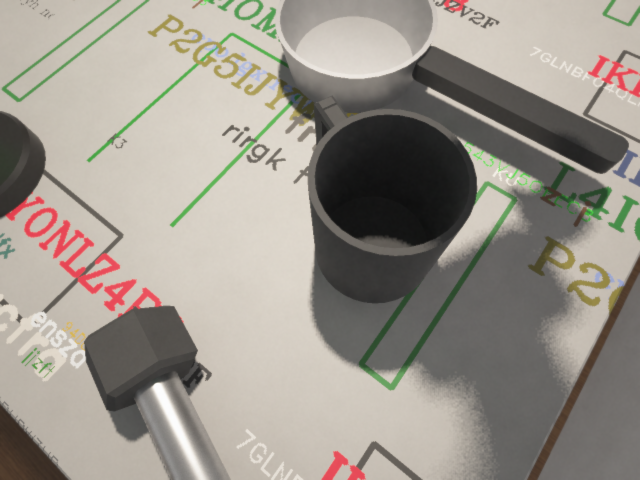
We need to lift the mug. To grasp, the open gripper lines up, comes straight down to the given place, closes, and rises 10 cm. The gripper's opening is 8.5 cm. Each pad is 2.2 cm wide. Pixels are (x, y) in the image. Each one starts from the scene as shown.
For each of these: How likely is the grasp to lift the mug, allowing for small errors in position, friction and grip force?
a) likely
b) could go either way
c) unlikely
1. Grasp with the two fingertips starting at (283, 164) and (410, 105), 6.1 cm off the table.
a
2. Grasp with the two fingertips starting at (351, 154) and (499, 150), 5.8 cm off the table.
c
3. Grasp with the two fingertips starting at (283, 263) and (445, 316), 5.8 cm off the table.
c
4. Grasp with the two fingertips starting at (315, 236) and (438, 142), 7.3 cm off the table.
a
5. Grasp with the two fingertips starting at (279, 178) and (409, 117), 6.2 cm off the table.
a
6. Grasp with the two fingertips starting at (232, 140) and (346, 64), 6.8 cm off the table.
c
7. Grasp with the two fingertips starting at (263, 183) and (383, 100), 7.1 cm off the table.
a
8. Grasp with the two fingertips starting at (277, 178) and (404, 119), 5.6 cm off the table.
a
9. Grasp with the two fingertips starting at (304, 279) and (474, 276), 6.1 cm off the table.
c
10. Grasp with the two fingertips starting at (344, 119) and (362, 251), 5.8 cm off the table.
c
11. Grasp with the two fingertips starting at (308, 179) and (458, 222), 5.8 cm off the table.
b
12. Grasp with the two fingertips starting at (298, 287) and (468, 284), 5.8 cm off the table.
c
